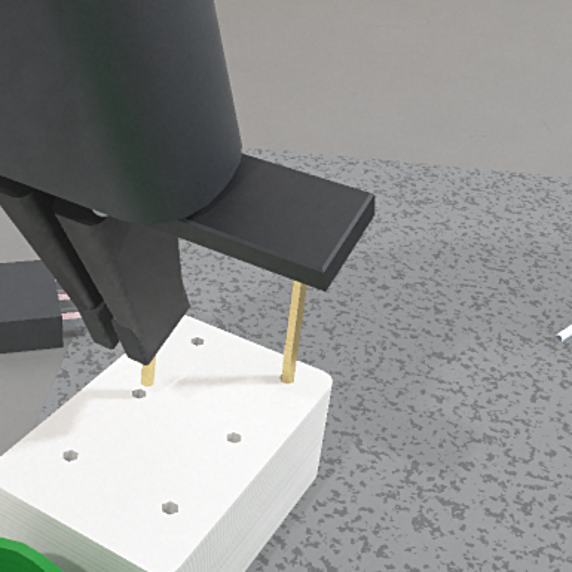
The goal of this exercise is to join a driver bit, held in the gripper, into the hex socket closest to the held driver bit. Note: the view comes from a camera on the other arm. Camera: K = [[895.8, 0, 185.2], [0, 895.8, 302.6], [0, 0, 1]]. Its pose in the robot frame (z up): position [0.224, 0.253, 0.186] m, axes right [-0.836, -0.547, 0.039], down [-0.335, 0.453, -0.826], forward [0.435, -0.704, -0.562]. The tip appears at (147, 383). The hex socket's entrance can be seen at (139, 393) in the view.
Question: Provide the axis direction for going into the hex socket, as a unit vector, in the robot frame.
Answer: [0.00, 0.00, -1.00]

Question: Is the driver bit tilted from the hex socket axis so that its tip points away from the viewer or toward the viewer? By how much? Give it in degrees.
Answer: Unclear from this view: somewhere between 11° toward and 17° away. A closer look or another angle would help.

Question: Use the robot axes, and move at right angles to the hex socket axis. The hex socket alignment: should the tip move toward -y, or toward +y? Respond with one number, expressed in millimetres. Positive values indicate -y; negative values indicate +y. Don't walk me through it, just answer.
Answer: -1.2

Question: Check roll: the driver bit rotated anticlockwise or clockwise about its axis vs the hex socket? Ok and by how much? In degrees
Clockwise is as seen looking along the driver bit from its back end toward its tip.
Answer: Hard to tell from this view: somewhere between 13° clockwise and 23° anticlockwise. A closer look or another angle would help.

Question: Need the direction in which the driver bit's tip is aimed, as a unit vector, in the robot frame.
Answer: [0.01, 0.07, -1.00]

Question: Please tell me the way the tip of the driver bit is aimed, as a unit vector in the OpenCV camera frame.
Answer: [-0.09, 0.85, 0.51]

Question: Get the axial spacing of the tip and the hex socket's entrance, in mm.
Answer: 3.6

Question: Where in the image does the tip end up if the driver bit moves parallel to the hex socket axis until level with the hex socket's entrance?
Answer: (147, 393)

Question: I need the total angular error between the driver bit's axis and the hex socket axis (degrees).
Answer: 4
